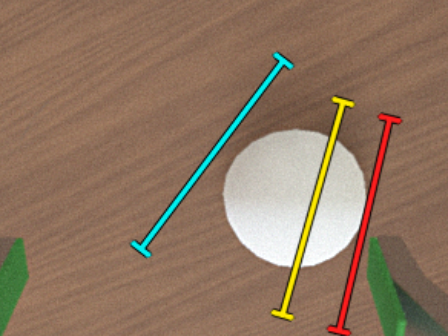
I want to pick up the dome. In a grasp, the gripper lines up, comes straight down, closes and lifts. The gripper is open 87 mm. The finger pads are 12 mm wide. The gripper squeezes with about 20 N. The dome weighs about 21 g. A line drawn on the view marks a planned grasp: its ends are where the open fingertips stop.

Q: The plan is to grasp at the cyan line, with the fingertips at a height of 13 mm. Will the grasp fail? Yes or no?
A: Yes
